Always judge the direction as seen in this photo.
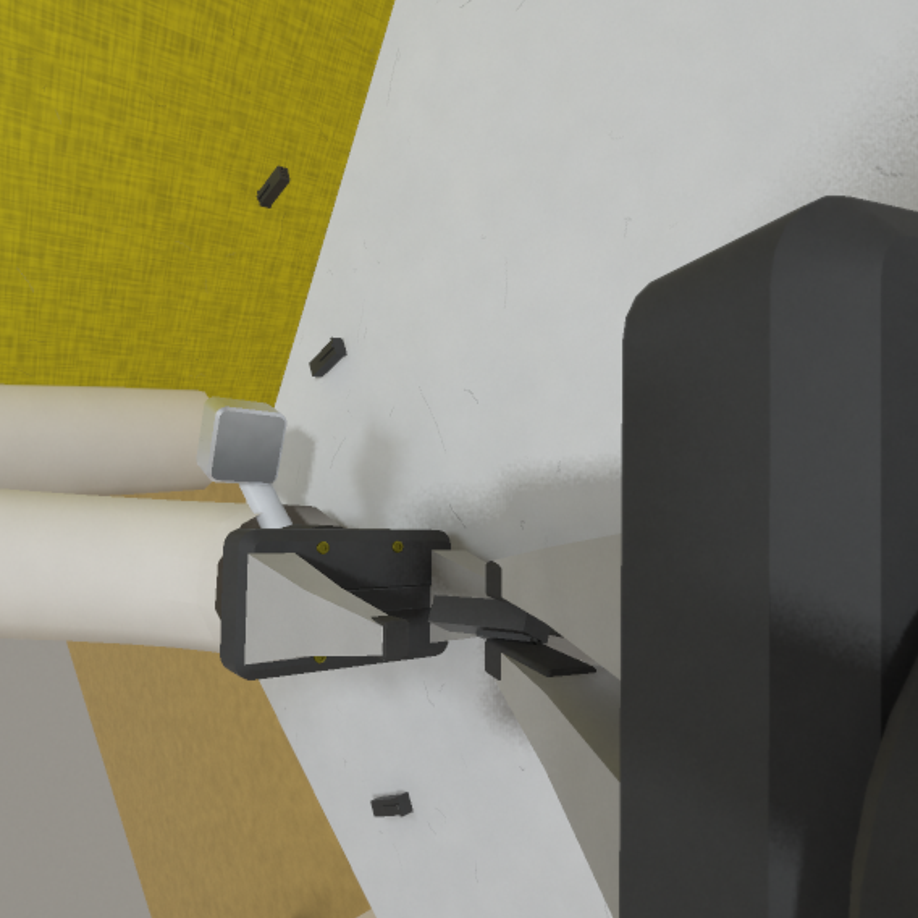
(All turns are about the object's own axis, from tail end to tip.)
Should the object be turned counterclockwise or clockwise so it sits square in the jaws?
counterclockwise
